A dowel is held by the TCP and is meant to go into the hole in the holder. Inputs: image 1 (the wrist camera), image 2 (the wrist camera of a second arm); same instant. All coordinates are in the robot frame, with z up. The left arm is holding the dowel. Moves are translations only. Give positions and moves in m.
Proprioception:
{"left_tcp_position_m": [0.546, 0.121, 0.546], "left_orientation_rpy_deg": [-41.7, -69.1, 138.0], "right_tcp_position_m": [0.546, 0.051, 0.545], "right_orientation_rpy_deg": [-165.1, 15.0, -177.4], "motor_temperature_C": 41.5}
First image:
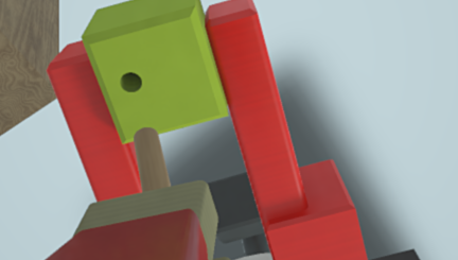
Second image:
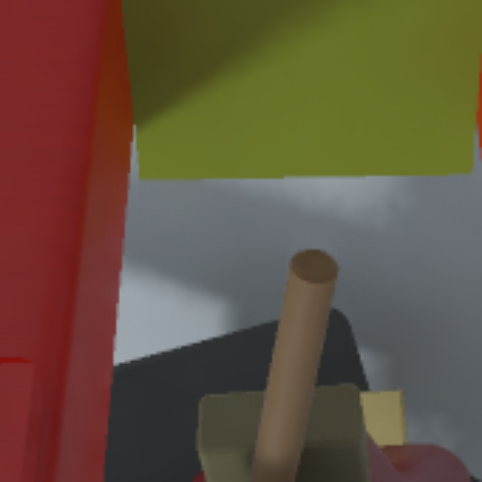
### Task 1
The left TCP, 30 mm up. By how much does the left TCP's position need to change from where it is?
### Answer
[0.000, 0.000, 0.030]
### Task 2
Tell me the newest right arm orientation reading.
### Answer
[-165.1, 15.0, -177.4]
